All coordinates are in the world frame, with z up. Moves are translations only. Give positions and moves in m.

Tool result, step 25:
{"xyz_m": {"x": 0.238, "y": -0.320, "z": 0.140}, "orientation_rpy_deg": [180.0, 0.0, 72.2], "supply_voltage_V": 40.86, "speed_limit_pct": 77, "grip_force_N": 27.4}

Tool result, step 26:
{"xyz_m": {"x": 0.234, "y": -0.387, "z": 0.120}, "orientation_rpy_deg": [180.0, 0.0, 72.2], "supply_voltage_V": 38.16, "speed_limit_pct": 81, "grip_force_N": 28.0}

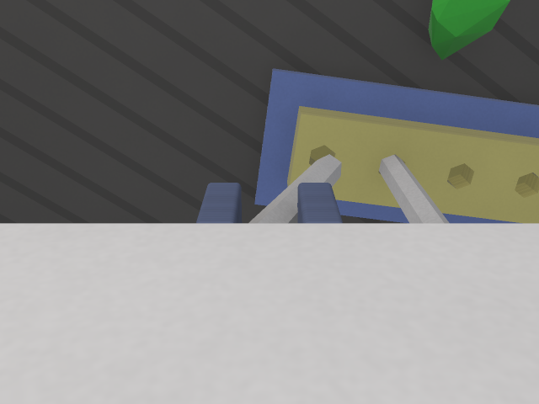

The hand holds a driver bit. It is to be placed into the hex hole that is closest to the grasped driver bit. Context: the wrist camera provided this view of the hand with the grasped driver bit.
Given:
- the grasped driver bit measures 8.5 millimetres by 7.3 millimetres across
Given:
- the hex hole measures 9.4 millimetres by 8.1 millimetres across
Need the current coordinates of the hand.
{"x": 0.234, "y": -0.387, "z": 0.120}
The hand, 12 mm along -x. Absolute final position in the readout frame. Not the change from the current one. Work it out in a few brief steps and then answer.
Now at {"x": 0.234, "y": -0.387, "z": 0.120}
Move by {"x": -0.012, "y": 0.000, "z": 0.000}
x: 0.234 - 0.012 = 0.222
y: -0.387 + 0.000 = -0.387
z: 0.120 + 0.000 = 0.120
=> {"x": 0.222, "y": -0.387, "z": 0.120}
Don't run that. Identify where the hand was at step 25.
{"x": 0.238, "y": -0.320, "z": 0.140}
